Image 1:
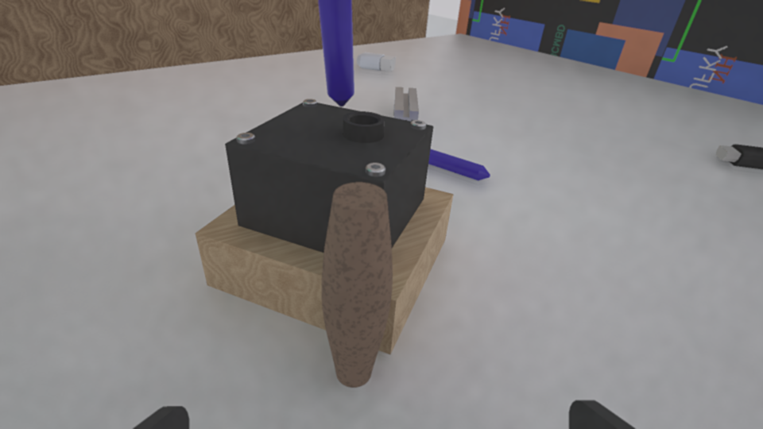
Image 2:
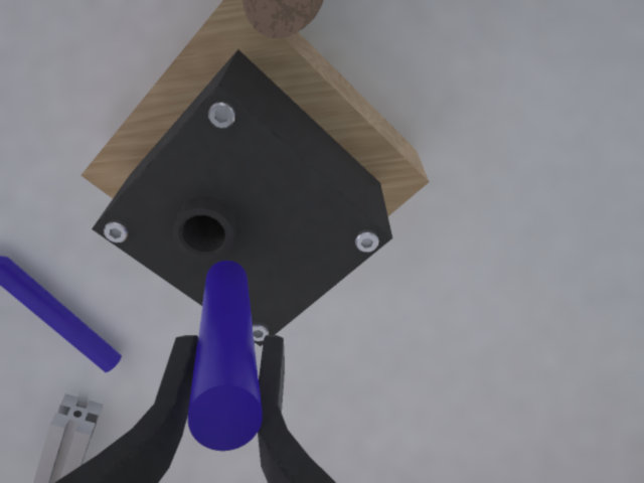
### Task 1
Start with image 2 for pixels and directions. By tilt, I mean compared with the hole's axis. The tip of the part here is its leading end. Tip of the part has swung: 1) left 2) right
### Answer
1

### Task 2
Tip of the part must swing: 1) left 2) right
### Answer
2

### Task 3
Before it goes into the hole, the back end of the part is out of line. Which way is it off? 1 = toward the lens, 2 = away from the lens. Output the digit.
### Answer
1

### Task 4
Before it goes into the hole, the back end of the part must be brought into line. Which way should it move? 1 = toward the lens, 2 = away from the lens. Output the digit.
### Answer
2

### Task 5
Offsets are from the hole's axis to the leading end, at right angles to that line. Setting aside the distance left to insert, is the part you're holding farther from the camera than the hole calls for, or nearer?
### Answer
Farther

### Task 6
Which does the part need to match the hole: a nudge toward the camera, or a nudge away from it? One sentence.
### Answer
It needs a nudge toward the camera.

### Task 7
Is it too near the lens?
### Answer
No

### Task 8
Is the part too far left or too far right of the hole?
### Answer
right

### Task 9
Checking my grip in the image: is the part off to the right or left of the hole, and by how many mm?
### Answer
Right, 9 mm

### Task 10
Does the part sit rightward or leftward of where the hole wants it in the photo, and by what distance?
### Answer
Rightward, 9 mm
